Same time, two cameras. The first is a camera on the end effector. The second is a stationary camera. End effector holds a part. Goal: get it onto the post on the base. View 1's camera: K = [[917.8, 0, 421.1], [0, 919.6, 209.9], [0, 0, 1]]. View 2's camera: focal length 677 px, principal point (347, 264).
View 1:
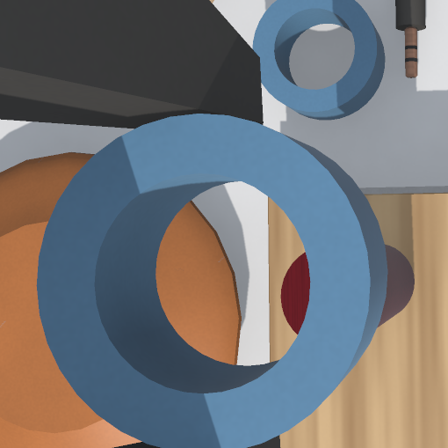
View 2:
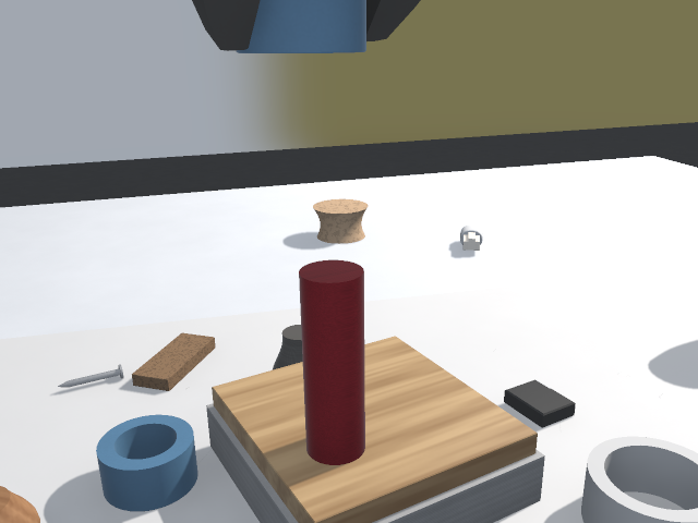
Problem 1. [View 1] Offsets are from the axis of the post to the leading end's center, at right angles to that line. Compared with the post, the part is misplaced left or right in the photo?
Right
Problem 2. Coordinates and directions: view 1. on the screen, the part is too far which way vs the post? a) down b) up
b
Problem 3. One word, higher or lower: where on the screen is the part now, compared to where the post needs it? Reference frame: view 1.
higher
